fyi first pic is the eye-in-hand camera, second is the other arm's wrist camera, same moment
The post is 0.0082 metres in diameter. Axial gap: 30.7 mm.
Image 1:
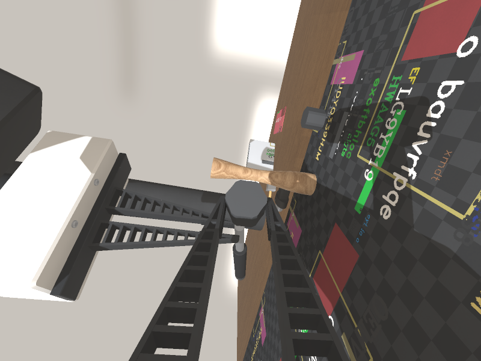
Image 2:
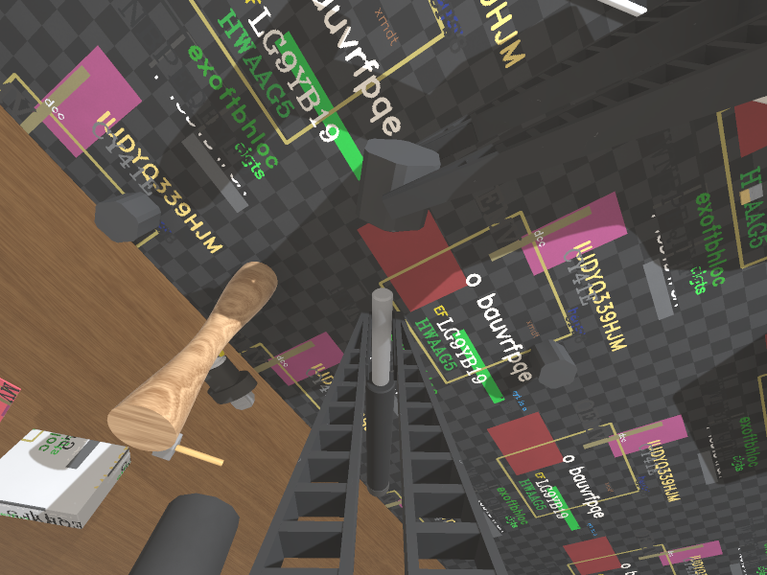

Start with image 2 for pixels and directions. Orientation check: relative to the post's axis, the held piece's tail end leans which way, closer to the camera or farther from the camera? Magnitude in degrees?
0 degrees
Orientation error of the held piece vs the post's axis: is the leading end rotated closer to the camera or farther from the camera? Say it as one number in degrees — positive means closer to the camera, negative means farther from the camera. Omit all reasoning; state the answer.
0
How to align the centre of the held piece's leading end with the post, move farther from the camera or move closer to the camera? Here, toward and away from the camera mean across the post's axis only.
closer
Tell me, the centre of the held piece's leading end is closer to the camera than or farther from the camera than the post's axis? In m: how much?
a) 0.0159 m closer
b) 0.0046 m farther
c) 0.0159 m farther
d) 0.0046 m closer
b
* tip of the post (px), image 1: (239, 225)
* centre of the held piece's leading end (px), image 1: (245, 210)
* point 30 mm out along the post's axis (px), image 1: (239, 207)
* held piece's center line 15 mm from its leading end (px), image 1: (246, 201)
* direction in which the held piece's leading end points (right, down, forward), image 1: [0.01, 0.45, 0.89]
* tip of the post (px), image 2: (382, 293)
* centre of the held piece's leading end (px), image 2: (390, 214)
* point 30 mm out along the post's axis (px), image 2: (384, 222)
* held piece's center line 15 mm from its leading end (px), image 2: (399, 172)
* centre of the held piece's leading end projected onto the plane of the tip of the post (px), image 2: (387, 286)
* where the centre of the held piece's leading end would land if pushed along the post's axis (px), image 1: (245, 228)
